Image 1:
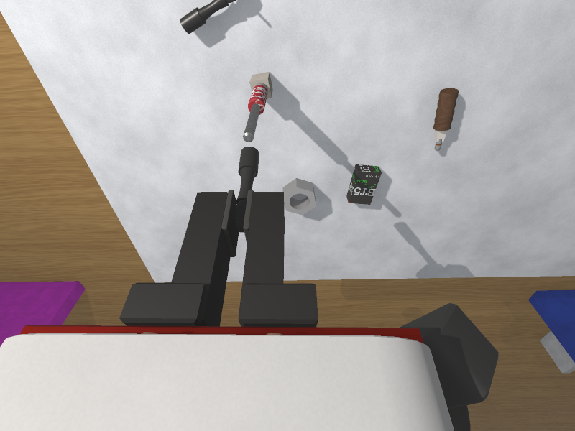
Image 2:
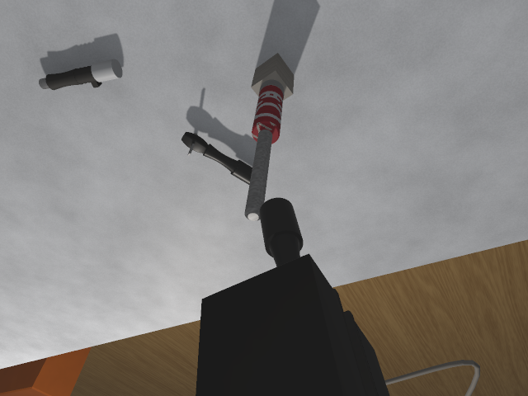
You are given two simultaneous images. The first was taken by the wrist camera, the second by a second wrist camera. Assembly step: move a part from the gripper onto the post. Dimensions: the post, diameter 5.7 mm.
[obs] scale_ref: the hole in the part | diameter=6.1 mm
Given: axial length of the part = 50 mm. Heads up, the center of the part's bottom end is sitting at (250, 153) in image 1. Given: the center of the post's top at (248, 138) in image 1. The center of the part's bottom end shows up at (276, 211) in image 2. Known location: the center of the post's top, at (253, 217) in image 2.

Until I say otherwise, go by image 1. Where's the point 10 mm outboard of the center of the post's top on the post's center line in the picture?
(245, 146)
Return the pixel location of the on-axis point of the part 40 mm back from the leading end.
(243, 211)
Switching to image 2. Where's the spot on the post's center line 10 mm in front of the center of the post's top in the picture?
(249, 241)
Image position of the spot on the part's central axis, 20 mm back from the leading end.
(287, 259)
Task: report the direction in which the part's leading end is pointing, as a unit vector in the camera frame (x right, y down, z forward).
[-0.12, -0.58, 0.81]
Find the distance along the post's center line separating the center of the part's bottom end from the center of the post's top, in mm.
1 mm
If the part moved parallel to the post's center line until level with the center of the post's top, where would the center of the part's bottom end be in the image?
(276, 208)
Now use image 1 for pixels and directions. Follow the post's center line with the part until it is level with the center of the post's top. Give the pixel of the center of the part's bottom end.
(250, 152)
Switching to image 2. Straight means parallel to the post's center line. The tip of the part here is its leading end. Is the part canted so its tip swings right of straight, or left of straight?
Left
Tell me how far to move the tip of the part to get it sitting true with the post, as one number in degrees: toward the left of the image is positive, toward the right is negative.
-11°
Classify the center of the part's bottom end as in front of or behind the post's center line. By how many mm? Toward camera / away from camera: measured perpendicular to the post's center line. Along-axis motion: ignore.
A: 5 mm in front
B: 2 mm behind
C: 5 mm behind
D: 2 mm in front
A
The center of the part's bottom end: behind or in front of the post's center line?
In front
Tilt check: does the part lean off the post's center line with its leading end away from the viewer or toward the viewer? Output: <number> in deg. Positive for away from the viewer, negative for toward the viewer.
+8
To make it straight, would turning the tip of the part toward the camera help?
Yes
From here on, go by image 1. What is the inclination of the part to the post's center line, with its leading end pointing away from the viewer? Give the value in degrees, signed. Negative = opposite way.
-13
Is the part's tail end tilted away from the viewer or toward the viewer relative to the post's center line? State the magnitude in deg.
Away, 13°
